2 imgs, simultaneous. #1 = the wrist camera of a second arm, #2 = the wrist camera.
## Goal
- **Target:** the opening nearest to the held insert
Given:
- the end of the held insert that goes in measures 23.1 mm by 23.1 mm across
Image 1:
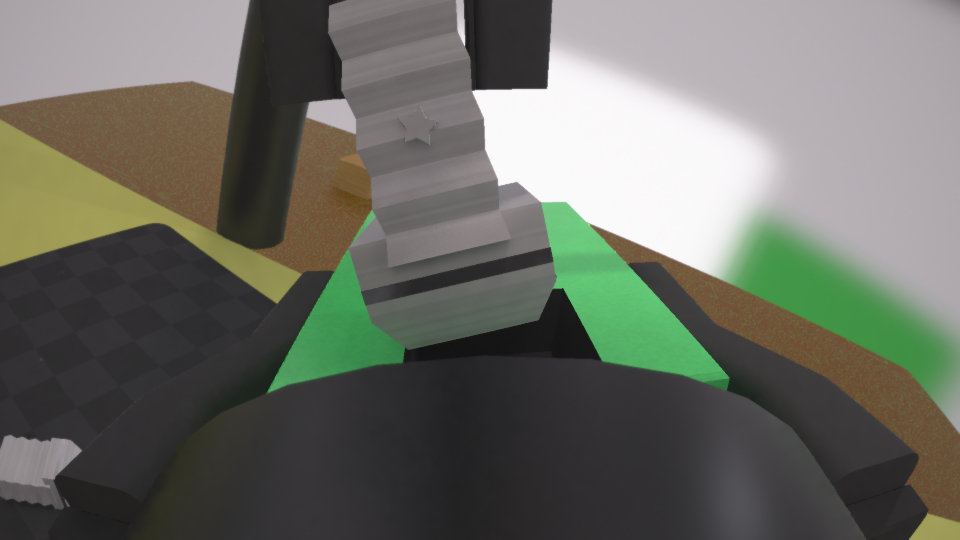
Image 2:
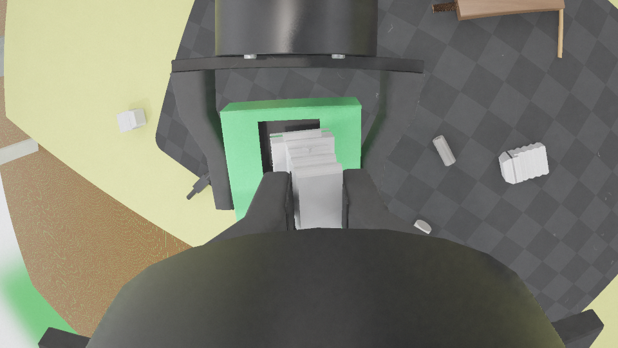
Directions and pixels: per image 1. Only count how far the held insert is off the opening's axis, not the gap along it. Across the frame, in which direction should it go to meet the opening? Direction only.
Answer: right
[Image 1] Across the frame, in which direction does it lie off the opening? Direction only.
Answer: left
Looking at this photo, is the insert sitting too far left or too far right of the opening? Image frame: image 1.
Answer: It's sitting too far left.
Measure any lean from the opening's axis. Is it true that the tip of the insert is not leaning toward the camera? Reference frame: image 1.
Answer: No
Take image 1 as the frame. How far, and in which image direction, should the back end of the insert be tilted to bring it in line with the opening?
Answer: 11° to the right
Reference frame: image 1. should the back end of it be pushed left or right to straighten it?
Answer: right
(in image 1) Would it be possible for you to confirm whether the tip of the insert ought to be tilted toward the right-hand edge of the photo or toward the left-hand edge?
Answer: It ought to be tilted toward the left-hand edge.
